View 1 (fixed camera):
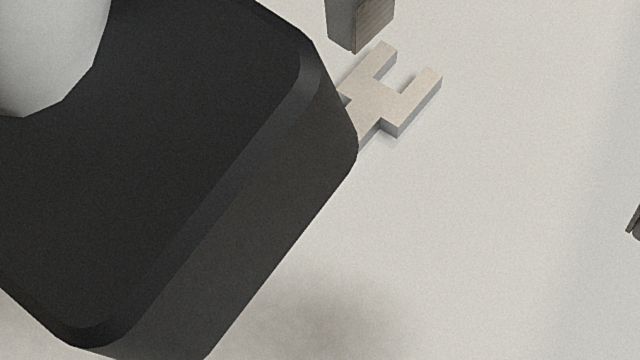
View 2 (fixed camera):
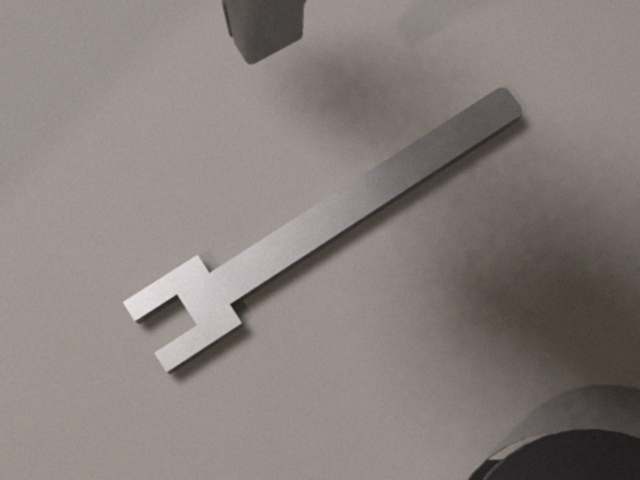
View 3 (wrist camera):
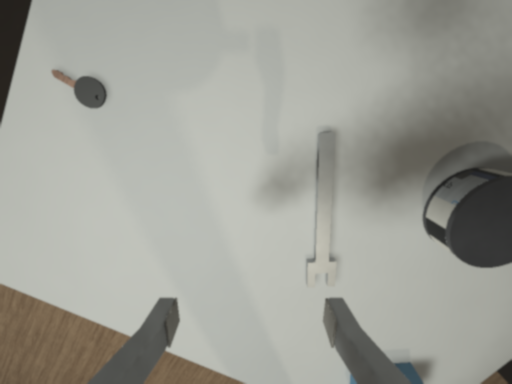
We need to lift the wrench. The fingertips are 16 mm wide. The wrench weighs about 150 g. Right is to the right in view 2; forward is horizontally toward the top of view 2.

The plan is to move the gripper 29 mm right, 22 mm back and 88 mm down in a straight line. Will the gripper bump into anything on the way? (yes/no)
no
